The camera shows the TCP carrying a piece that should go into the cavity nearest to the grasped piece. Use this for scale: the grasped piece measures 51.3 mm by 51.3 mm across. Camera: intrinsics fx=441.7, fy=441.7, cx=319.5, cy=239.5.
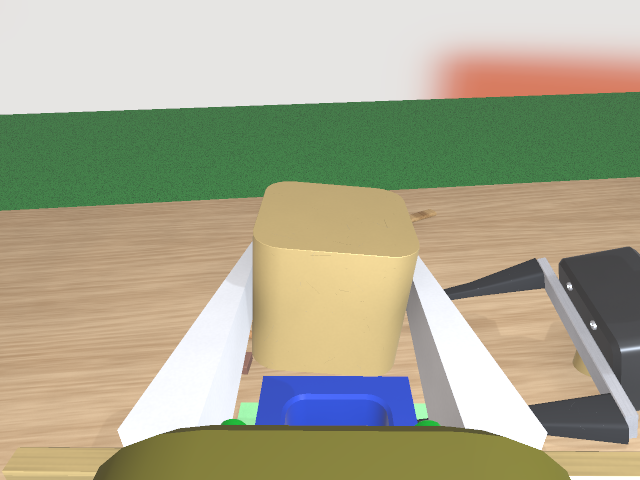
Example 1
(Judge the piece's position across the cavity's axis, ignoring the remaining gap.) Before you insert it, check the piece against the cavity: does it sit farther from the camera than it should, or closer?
Closer

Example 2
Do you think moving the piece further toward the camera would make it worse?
Yes

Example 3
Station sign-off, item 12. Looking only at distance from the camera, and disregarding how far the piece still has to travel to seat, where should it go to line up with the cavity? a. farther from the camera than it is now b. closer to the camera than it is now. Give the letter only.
a

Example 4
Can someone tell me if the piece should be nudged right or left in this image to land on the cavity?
It should be nudged right.

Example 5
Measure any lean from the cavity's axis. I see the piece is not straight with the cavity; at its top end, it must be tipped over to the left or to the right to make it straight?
It must be tipped to the left.

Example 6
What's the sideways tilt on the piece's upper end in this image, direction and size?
Right, 5°

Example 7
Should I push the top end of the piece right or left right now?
Left
